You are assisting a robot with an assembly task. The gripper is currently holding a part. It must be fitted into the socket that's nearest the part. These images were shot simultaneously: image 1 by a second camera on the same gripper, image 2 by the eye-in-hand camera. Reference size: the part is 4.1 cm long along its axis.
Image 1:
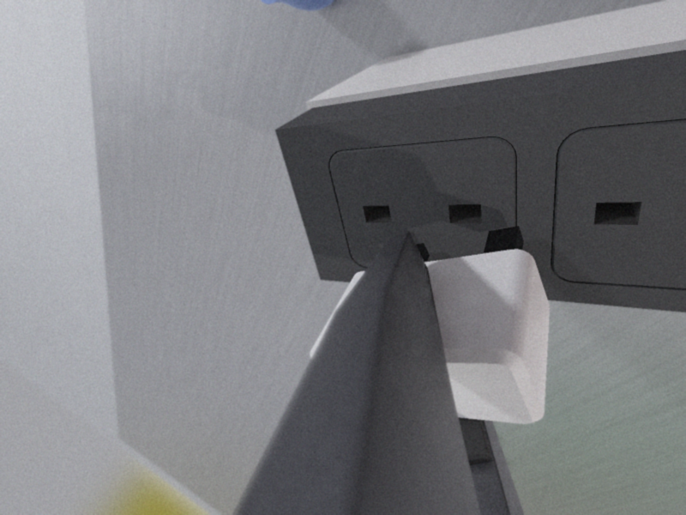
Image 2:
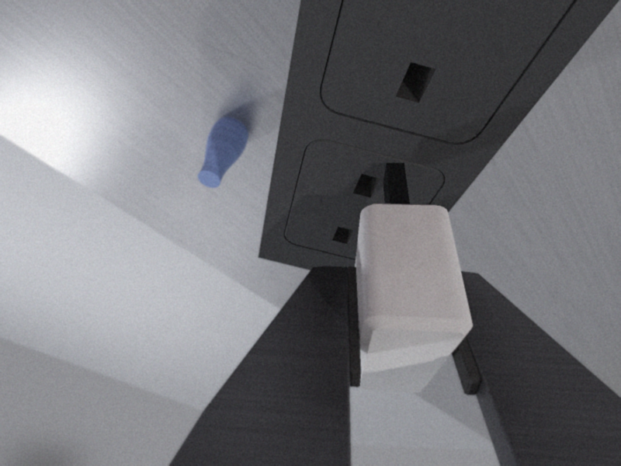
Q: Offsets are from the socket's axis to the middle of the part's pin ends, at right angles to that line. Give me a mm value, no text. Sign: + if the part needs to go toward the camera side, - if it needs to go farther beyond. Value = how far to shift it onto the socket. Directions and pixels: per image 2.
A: -7
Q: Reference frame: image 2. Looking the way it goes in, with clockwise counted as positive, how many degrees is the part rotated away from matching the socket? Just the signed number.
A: -14.2
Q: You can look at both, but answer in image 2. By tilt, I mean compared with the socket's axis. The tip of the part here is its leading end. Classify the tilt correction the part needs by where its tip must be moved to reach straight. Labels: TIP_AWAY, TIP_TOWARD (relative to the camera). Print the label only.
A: TIP_AWAY
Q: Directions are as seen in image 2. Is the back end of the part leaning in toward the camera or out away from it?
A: away
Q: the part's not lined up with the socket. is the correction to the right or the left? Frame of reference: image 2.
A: to the left
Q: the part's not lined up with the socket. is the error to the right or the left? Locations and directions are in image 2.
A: to the right
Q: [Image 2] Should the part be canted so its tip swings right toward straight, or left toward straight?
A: Right
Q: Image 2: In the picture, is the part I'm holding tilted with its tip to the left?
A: Yes
